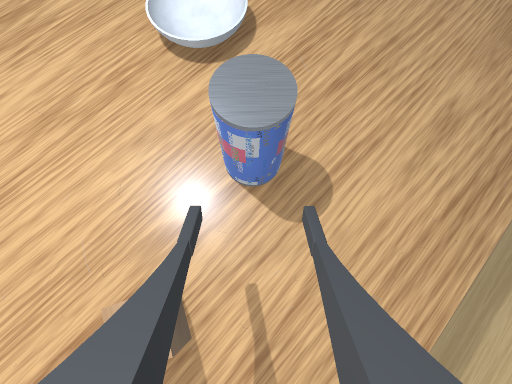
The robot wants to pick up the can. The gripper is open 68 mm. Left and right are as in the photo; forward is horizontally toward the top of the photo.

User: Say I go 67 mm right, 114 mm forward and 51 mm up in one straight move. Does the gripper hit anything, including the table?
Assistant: No.
